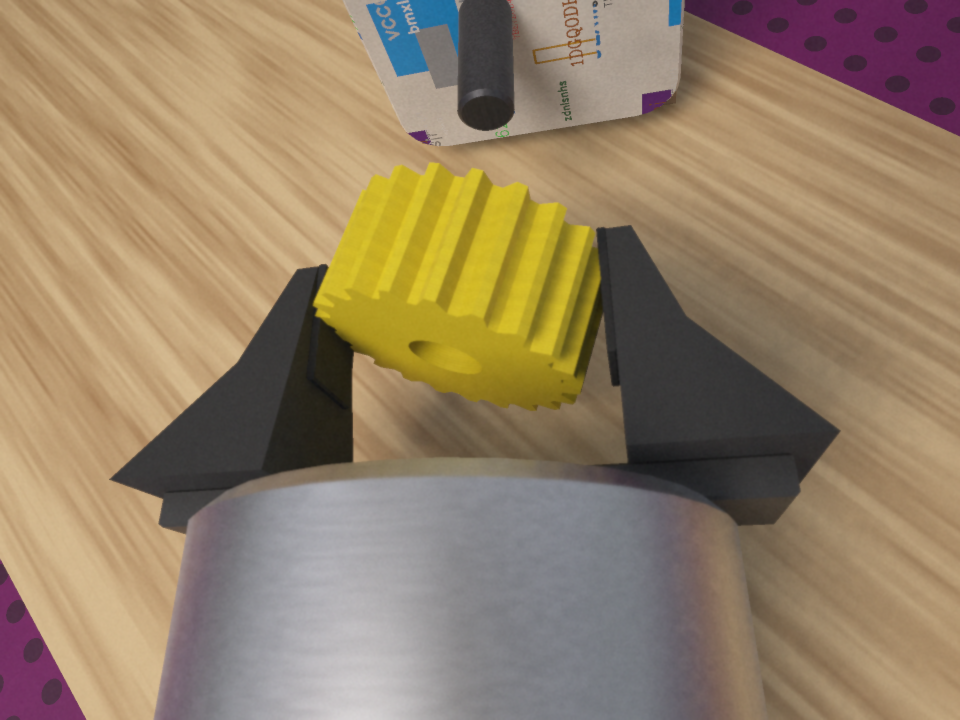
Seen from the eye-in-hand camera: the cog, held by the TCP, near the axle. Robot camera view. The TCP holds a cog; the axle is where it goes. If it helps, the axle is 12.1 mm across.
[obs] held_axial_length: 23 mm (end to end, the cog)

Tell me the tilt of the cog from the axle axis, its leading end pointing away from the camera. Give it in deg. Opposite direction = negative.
-4

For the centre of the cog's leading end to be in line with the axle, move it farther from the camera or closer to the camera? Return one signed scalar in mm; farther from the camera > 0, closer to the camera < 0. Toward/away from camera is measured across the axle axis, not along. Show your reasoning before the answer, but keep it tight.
Leading end at x=484, y=246, axle at x=485, y=113
Gap along the axis ≈ 33.1 mm
Pushed straight on, it lands at x=483, y=111
Its miss has a component of 2.1 px closer to the camera
Scale that way ≈ 3.46 px/mm
Offset = 2.1 / 3.46 = 0.6 mm
So: 0.6

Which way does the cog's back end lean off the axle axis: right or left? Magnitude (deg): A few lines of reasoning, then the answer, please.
Leading end at x=484, y=246
20 mm back along its center line: x=451, y=341
If it were straight, that would be at x=484, y=342
The difference has a component of 33.8 px left
At about 5.57 px/mm, that's 33.8 / 5.57 = 6.1 mm
Its back end leans asin(6.1 / 20) = 18° that way, so its leading end points right
So: left, 18°

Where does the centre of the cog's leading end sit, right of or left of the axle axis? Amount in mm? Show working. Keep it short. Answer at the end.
Leading end at x=484, y=246, axle at x=485, y=113
Gap along the axis ≈ 33.1 mm
Pushed straight on, it lands at x=483, y=111
Its miss has a component of 2.4 px left
Scale that way ≈ 4.78 px/mm
Offset = 2.4 / 4.78 = 0.5 mm
So: left, 0.5 mm

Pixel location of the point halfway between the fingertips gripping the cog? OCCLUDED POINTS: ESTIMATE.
x=466, y=268

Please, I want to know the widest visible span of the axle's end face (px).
49 px

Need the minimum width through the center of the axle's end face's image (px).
35 px

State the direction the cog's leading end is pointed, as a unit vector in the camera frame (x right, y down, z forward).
[0.30, -0.90, 0.31]

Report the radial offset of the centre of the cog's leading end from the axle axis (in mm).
0.8 mm
